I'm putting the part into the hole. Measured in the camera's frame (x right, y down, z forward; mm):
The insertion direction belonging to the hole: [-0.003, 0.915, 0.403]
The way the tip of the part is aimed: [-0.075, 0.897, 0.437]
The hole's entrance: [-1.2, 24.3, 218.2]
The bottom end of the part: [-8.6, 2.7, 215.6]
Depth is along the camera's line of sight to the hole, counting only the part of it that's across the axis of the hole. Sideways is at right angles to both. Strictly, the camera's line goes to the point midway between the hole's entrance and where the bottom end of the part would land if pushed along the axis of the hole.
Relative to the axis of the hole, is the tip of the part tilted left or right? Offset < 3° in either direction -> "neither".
Left
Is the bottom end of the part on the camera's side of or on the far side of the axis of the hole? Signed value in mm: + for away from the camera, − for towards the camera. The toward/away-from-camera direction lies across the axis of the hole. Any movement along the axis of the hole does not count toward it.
6.5
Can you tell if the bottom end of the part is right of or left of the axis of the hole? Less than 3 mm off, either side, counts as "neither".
Left
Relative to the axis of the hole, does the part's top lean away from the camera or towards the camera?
Towards
